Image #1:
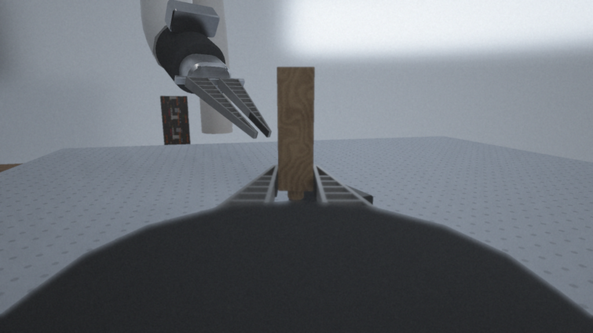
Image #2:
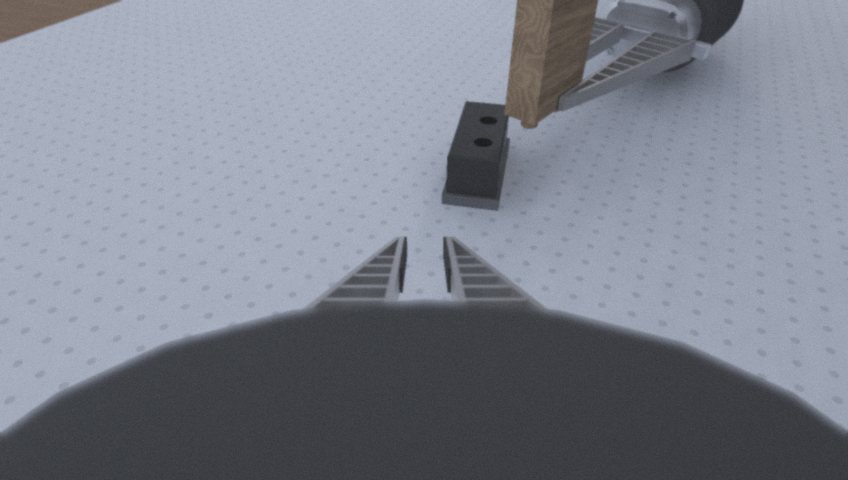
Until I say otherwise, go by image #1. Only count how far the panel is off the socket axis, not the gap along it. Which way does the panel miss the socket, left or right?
left
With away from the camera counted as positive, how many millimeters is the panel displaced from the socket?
-27.1 mm
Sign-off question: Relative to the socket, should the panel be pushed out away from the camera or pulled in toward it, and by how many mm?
Out away from the camera, 27.1 mm
